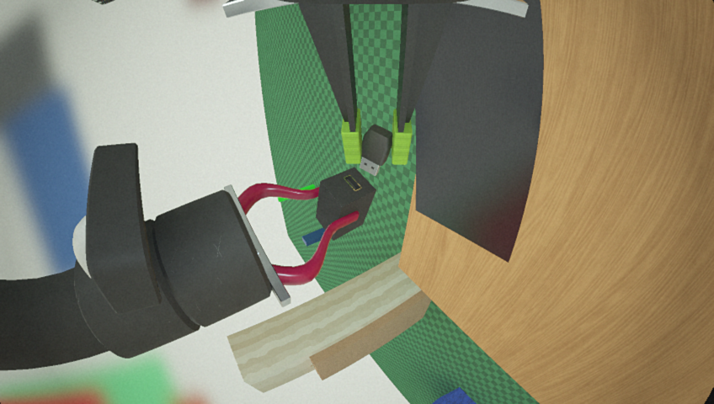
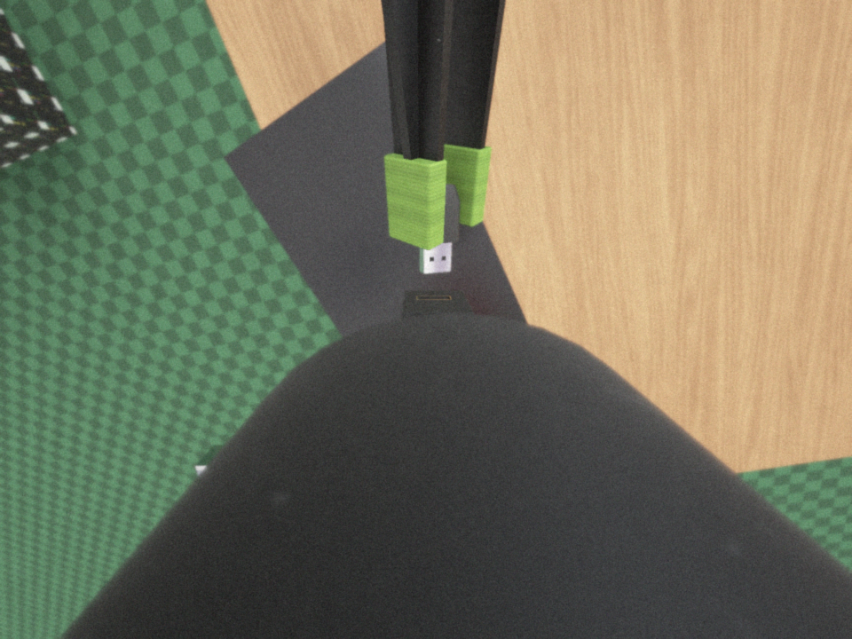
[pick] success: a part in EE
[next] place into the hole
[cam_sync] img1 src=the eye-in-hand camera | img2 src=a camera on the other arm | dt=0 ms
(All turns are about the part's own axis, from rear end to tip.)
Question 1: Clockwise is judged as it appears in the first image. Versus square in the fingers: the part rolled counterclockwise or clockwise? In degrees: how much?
26° clockwise
